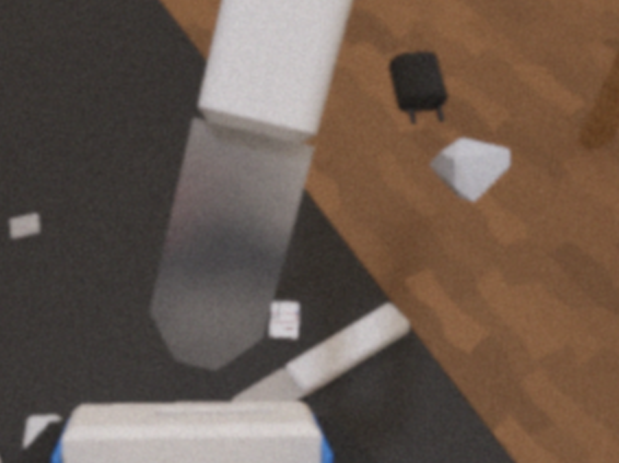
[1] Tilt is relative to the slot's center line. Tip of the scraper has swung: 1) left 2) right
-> 1
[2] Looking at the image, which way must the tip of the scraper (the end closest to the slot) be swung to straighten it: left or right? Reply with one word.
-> right
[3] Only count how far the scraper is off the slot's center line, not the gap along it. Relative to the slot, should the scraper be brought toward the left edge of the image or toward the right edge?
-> It should be brought toward the right edge.
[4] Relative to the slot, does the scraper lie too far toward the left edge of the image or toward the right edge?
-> It lies too far toward the left edge.
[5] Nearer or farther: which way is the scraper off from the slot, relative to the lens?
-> Nearer
